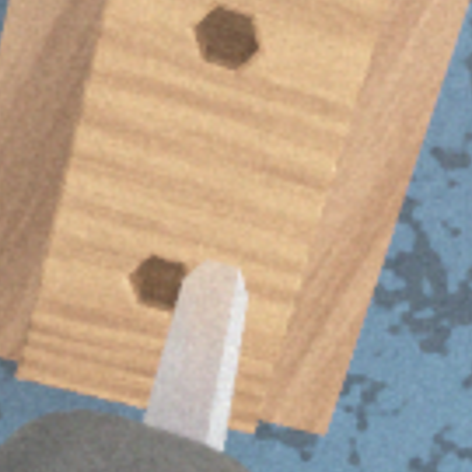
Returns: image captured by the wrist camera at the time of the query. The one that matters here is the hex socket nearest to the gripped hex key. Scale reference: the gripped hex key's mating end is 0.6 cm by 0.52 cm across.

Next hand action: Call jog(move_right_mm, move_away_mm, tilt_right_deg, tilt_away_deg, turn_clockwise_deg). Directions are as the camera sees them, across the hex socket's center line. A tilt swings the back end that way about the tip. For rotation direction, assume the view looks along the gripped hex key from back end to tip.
jog(-5.2, 6.7, 1, 2, 0)
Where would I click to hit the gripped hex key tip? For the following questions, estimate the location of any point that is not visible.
(216, 287)
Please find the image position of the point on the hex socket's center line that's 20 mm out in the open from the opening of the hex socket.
(137, 370)
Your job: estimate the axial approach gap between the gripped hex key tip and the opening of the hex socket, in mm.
13.1 mm
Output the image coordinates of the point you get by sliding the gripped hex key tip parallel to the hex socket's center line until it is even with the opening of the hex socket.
(224, 238)
